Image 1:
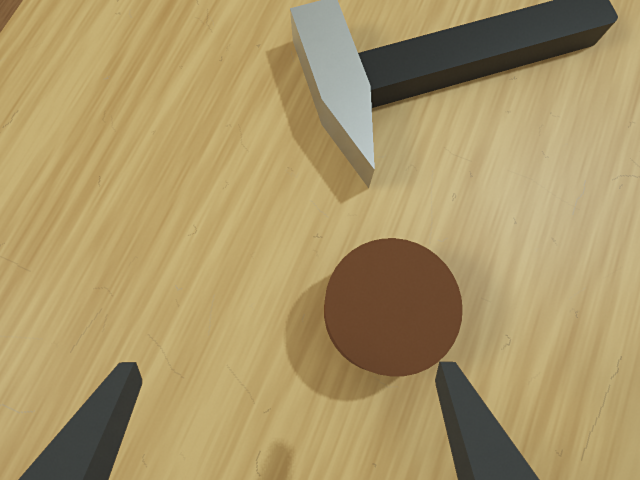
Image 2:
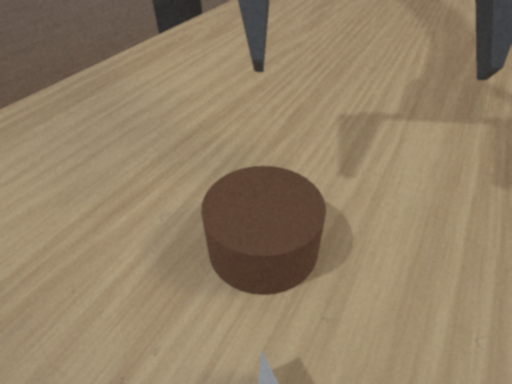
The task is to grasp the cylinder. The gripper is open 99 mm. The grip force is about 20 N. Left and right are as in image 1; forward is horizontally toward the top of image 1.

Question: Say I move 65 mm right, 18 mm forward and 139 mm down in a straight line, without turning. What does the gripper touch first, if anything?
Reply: The table
